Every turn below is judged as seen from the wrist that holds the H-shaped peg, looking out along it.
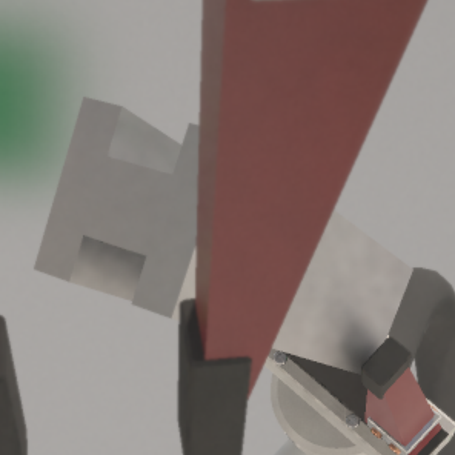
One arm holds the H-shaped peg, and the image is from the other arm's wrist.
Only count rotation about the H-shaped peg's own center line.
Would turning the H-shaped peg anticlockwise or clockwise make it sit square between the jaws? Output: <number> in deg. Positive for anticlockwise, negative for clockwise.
21
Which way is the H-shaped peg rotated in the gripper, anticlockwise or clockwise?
Clockwise
